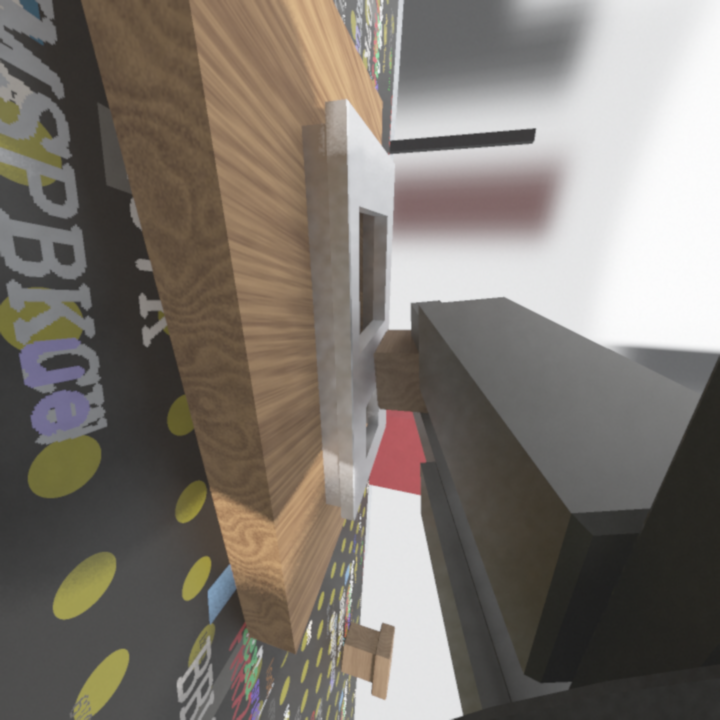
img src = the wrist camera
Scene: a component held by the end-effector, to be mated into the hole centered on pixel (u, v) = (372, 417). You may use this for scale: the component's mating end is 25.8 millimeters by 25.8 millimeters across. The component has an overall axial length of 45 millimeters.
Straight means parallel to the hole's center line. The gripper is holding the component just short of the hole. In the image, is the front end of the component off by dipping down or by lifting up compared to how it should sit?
down

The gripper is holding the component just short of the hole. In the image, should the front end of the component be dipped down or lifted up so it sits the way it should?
up

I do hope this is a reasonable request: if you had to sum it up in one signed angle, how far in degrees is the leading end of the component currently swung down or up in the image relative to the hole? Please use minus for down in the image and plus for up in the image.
-4°

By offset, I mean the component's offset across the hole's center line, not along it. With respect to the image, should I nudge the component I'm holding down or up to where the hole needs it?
down

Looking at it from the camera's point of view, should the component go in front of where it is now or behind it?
behind

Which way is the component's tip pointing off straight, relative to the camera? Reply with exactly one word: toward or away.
away

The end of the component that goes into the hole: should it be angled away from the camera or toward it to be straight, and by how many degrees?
Toward the camera, 2°
